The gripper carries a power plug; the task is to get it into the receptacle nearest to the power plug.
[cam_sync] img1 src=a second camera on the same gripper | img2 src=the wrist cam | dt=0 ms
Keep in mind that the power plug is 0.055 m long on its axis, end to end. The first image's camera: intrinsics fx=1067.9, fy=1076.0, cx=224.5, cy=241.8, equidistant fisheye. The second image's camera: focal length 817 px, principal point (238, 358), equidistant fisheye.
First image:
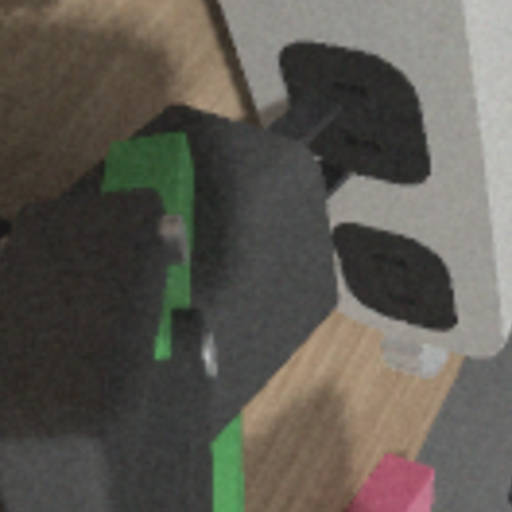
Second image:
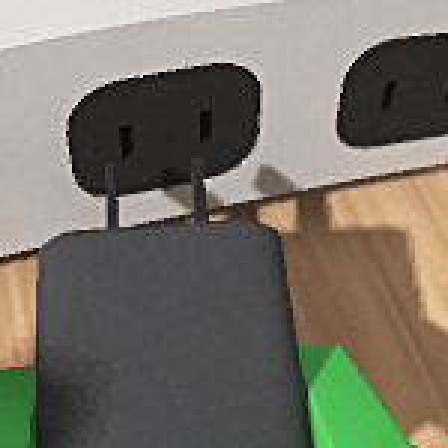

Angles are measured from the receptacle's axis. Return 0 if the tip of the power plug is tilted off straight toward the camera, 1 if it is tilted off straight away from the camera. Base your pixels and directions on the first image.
1
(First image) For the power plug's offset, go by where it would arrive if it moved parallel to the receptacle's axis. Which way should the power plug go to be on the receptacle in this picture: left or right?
right
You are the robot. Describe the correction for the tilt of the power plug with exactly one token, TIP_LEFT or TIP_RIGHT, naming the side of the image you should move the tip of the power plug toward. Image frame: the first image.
TIP_LEFT
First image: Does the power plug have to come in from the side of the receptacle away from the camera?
No
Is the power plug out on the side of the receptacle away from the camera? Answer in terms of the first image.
No
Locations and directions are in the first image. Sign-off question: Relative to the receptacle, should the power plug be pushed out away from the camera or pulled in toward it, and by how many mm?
Out away from the camera, 3.5 mm
